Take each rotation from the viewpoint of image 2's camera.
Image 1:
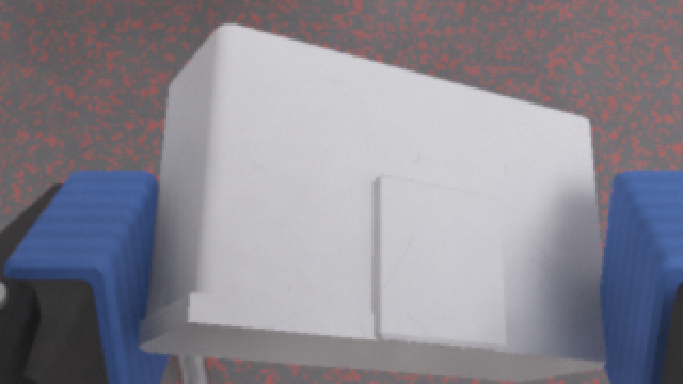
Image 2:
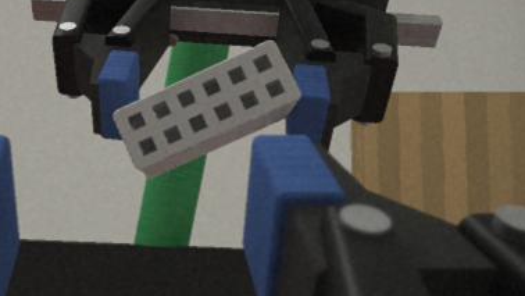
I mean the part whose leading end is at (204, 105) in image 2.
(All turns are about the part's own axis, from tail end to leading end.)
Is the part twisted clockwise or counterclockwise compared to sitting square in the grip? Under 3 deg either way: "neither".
Counterclockwise

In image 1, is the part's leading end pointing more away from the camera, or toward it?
Away
